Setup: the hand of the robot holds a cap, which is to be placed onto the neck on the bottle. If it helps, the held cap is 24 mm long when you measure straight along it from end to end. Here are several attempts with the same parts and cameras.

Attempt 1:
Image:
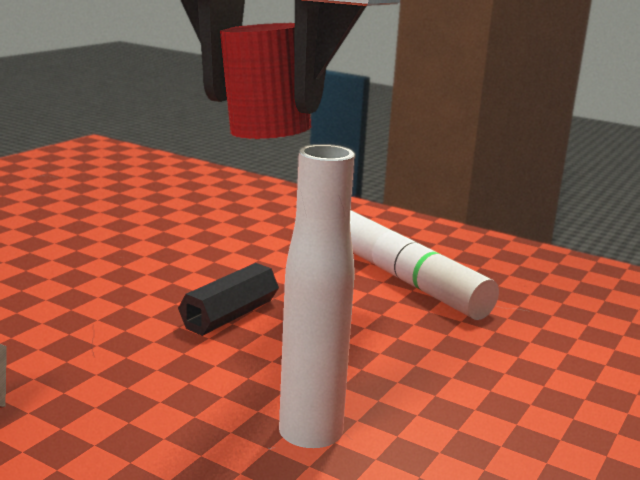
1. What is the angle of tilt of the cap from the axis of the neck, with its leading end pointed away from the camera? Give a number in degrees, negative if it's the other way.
-2

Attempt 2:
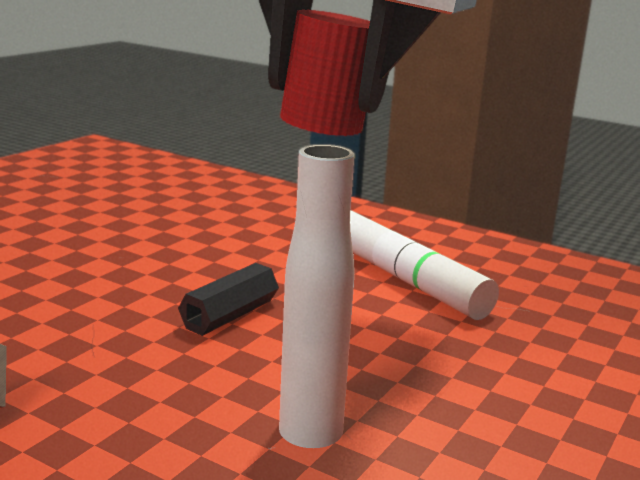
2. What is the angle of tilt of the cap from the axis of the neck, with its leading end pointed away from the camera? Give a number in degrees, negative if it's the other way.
0

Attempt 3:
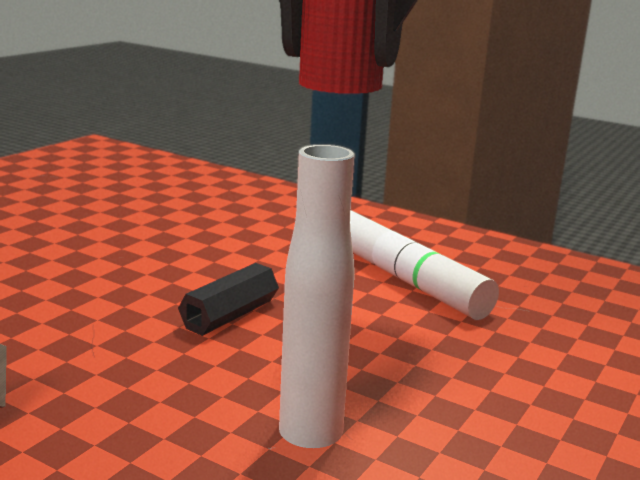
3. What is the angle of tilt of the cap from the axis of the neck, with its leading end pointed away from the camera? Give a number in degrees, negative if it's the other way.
0

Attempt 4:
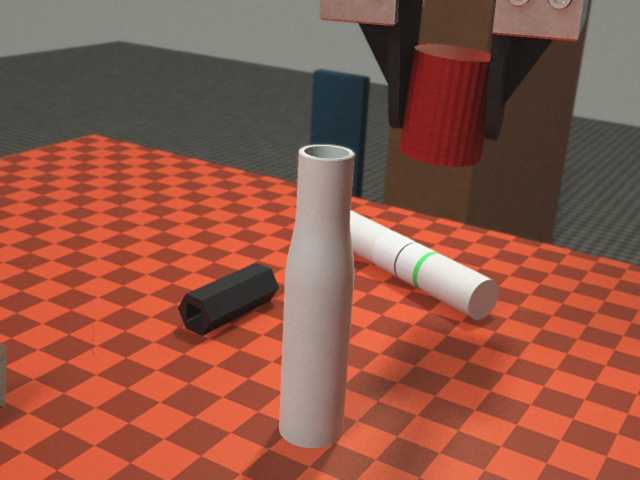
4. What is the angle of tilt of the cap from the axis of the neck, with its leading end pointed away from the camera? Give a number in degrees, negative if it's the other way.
1

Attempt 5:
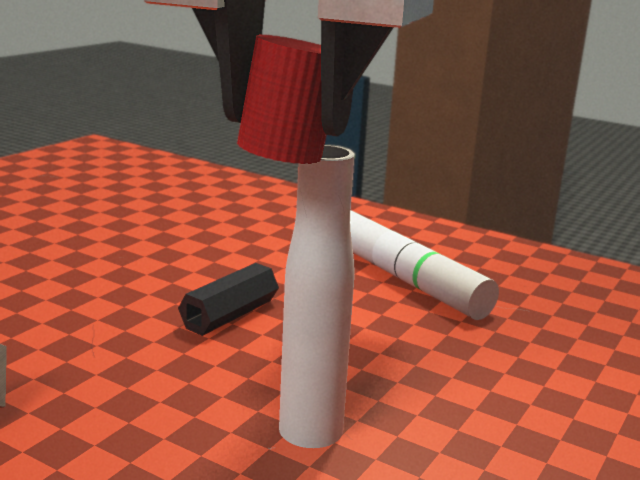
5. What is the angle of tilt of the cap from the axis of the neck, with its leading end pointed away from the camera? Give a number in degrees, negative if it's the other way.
-2

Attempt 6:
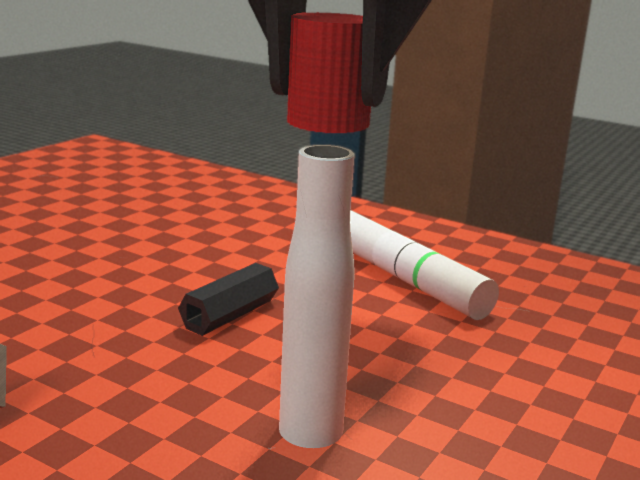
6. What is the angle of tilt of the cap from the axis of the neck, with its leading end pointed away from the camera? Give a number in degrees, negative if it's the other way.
0

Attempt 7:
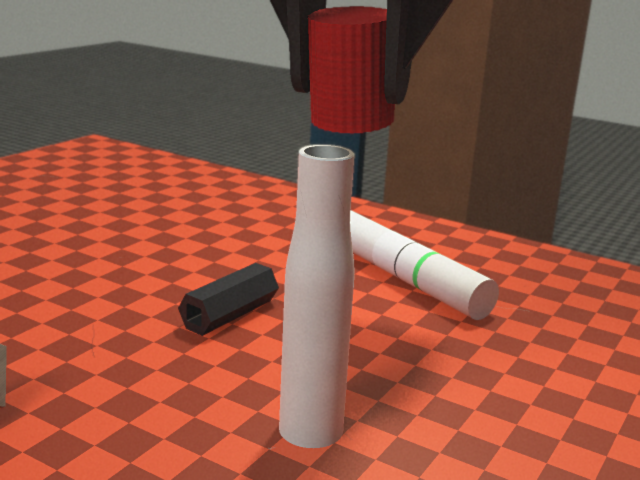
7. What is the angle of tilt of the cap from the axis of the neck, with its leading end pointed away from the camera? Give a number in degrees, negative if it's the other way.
5

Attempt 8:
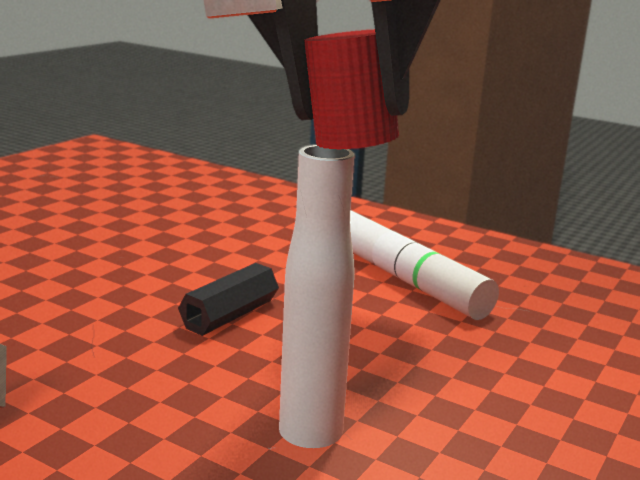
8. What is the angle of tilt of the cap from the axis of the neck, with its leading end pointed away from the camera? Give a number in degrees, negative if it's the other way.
-3
